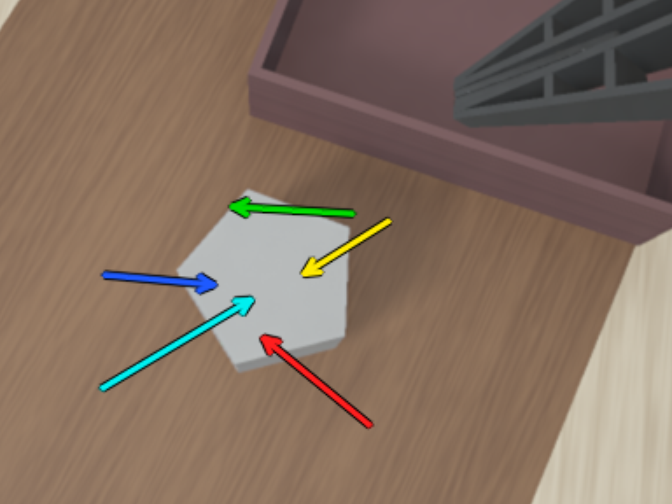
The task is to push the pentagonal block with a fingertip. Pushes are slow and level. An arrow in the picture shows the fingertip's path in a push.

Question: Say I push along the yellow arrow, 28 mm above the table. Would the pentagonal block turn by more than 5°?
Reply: No.
